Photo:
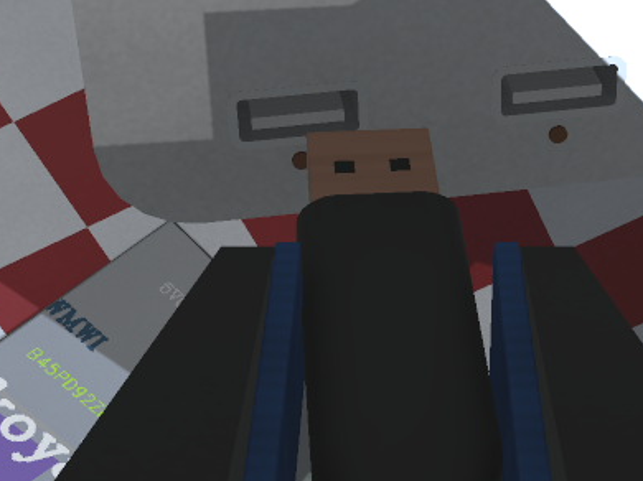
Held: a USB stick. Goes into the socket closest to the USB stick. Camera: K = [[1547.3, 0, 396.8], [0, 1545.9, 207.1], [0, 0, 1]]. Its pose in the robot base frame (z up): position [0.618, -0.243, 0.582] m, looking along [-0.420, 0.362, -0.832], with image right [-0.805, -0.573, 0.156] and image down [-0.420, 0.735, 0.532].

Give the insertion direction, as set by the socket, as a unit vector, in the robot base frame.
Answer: [0.00, 0.00, -1.00]
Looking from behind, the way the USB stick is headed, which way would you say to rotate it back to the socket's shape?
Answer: Counterclockwise.
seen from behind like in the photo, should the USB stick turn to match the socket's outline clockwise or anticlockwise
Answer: anticlockwise
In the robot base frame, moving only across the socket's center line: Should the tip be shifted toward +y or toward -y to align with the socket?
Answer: +y
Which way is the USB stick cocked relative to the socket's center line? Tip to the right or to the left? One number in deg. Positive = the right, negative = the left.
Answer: 5.1
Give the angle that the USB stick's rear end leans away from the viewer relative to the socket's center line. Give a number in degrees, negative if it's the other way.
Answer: 7.9
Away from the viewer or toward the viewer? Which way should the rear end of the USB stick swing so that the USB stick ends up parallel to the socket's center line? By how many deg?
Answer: Toward, 7.9°
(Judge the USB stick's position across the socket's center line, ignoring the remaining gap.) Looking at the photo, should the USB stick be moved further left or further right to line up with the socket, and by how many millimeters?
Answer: Further left, 6 mm
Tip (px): (367, 146)
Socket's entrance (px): (298, 115)
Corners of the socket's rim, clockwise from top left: (236, 100), (357, 88), (359, 130), (239, 142)
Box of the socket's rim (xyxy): [236, 88, 359, 142]
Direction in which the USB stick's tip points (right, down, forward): [-0.09, -0.66, 0.75]
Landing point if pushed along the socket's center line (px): (356, 106)
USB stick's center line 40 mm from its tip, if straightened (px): (440, 405)
